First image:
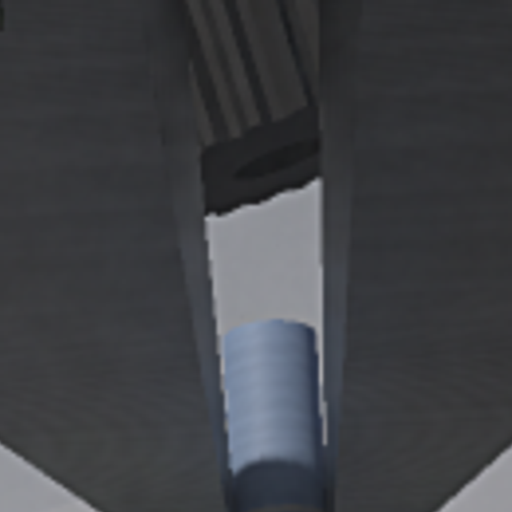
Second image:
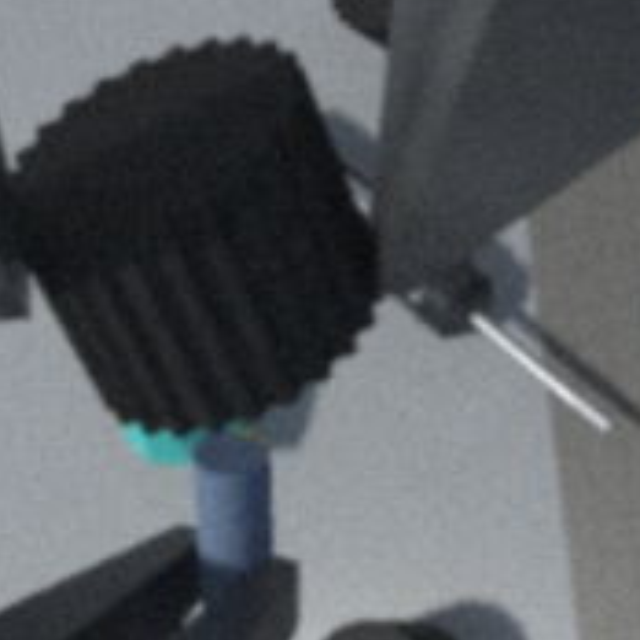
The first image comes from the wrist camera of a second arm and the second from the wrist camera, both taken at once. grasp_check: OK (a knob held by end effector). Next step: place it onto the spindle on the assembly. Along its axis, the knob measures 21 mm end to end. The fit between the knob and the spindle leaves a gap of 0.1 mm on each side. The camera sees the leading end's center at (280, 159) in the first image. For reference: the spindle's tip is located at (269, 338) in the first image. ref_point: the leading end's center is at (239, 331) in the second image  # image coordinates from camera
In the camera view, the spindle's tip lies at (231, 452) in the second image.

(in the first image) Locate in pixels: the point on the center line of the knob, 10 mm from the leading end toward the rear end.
(239, 29)
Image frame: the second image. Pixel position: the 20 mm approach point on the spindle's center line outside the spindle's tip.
(221, 265)
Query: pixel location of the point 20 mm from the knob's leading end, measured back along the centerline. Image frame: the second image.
(150, 144)
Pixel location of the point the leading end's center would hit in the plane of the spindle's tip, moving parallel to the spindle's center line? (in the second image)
(245, 459)
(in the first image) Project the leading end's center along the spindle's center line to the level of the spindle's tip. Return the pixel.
(291, 335)
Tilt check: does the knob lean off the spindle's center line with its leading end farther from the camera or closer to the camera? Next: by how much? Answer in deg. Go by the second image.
Farther, 3 deg
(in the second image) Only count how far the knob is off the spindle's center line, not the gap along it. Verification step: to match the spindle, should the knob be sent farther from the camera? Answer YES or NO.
YES
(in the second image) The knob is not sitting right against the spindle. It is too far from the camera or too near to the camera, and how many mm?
Too near to the camera, by 1 mm.
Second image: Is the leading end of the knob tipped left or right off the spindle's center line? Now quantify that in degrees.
Right, 20 deg
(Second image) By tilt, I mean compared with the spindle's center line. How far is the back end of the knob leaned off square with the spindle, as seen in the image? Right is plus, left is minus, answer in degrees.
-20°
